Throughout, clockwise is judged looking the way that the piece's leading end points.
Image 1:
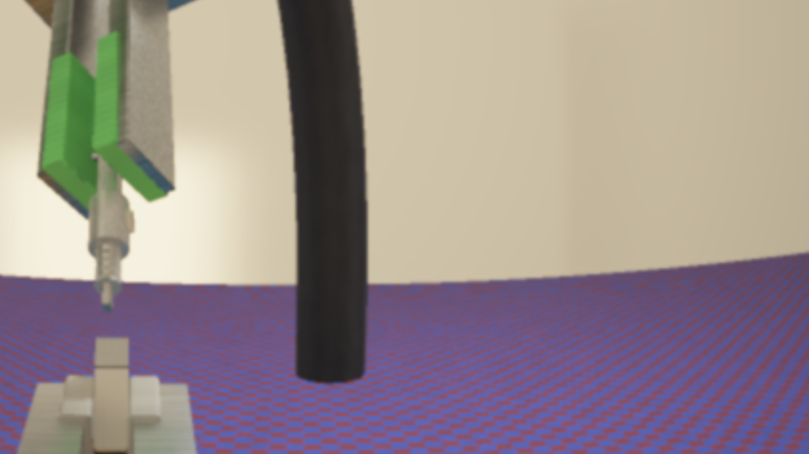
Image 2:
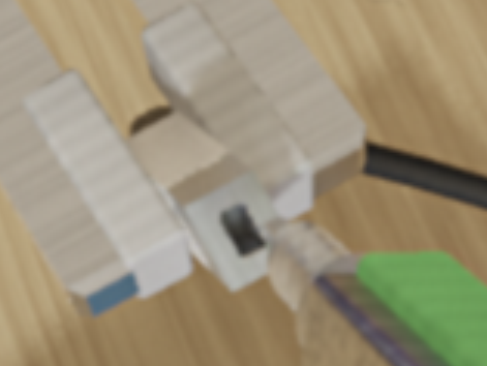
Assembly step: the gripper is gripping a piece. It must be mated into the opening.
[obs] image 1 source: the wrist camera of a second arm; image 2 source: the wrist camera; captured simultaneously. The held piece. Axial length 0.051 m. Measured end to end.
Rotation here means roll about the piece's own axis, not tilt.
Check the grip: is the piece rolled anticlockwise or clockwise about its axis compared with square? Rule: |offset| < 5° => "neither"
Anticlockwise

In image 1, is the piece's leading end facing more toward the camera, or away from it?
Toward

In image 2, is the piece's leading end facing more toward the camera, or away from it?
Away

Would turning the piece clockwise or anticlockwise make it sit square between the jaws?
Clockwise
